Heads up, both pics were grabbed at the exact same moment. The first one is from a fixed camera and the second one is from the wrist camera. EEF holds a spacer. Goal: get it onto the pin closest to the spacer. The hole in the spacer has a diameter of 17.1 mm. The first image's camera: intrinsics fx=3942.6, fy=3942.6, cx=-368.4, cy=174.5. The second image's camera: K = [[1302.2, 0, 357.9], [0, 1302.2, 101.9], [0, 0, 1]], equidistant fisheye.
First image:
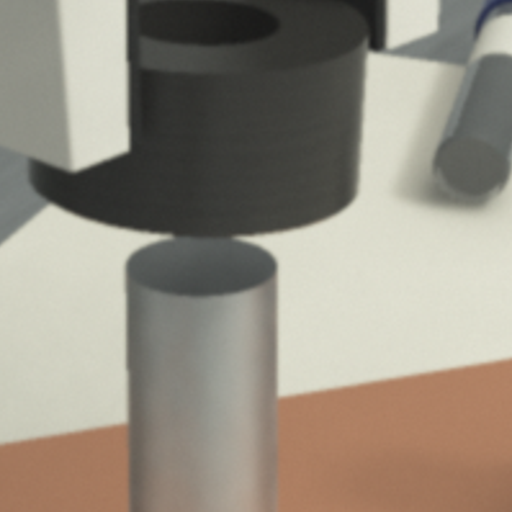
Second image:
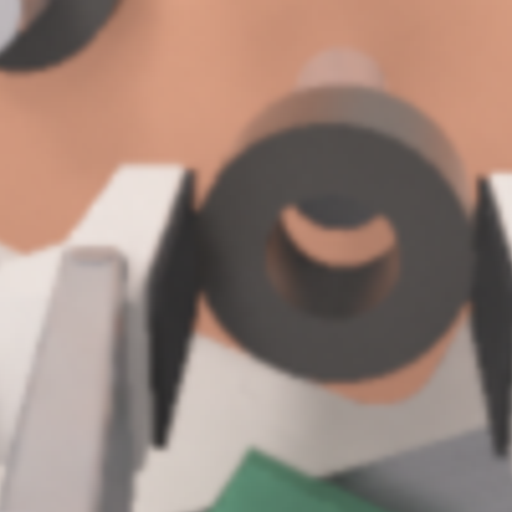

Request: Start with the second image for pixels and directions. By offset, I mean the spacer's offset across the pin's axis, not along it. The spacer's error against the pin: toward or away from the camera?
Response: Away
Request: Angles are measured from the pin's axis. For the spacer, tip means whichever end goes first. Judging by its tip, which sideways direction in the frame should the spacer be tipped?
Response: Left
